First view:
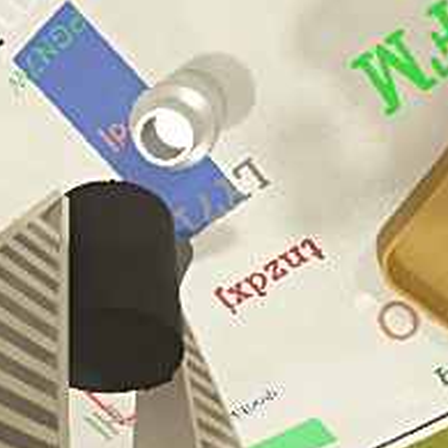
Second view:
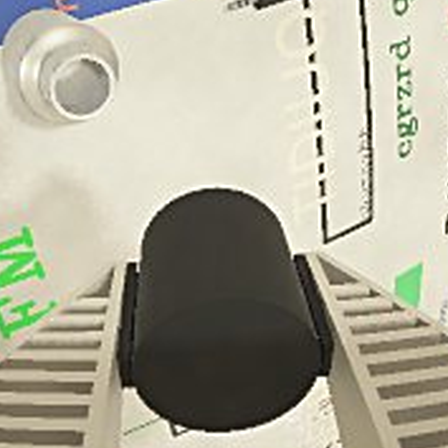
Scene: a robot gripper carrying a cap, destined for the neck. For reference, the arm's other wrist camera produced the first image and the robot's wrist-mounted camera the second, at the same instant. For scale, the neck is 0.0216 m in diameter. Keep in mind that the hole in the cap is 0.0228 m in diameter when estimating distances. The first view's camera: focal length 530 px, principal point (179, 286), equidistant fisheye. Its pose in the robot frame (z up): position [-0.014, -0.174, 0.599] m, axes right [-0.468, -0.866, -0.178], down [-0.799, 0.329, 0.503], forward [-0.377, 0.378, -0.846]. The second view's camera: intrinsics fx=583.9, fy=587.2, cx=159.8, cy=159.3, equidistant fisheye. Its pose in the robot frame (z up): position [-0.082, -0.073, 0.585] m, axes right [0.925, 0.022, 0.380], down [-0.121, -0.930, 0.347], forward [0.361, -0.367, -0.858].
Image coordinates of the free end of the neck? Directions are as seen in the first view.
(163, 137)

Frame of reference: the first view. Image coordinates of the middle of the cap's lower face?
(110, 229)

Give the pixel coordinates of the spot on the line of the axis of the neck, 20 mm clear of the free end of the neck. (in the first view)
(151, 152)

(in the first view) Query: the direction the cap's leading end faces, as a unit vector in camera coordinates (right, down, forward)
[-0.06, -0.76, 0.65]

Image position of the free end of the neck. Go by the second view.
(83, 87)

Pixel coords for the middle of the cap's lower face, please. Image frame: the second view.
(213, 252)

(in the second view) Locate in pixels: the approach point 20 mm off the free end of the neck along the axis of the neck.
(102, 104)

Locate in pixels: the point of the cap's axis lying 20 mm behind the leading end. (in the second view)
(222, 324)

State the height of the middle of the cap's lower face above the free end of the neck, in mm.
88

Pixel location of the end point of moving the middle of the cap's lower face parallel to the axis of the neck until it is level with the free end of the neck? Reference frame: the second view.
(82, 113)

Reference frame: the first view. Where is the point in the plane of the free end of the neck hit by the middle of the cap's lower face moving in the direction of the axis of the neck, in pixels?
(184, 128)

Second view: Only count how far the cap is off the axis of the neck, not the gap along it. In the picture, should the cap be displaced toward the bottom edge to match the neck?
No

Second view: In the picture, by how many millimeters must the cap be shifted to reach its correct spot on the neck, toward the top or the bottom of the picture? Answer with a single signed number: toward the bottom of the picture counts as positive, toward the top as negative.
-8 mm

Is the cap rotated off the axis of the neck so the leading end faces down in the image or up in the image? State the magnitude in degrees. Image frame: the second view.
2° up

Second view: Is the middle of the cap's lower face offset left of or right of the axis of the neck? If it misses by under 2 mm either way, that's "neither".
neither

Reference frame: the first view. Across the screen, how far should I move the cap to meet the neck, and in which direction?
7 mm to the left

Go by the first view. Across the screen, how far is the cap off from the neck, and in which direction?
7 mm to the right
